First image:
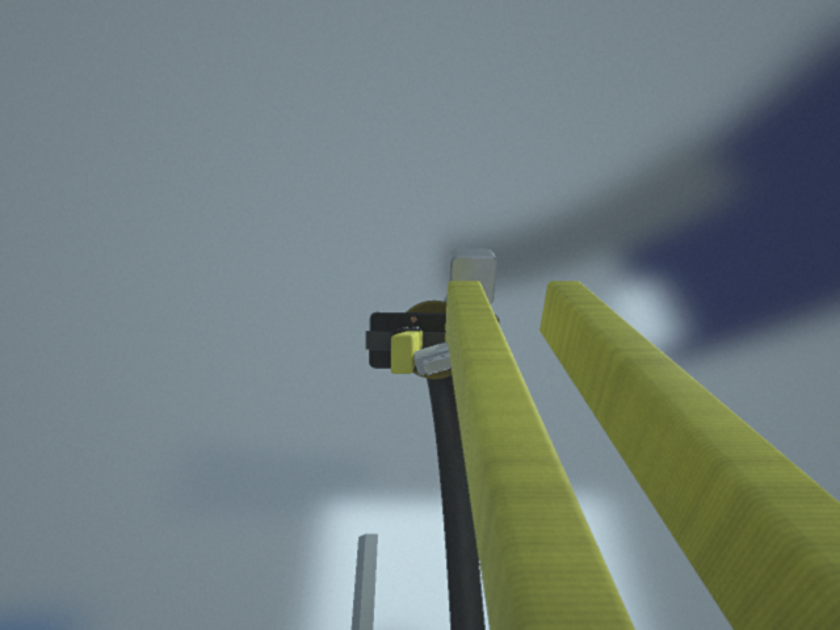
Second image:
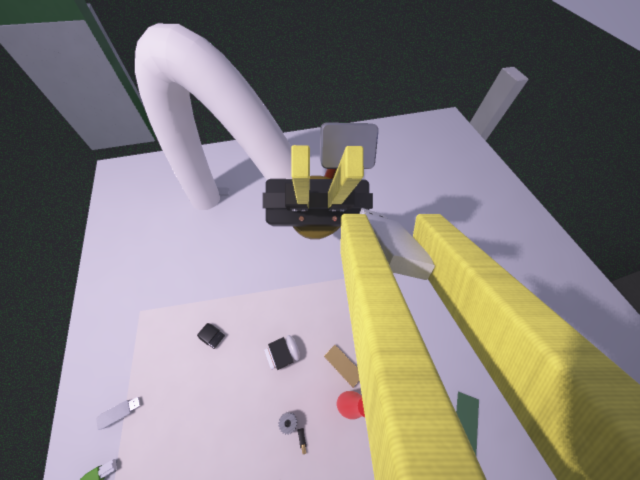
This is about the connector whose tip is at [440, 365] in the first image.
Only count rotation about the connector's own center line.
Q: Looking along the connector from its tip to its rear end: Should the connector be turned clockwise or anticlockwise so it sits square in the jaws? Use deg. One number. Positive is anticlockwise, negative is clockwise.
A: -17

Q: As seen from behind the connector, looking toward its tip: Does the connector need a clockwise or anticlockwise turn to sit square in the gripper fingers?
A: Anticlockwise

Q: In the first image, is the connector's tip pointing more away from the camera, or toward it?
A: Toward

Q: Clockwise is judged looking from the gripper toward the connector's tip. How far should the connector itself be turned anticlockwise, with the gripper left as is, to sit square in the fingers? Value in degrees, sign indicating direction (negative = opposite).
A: 17
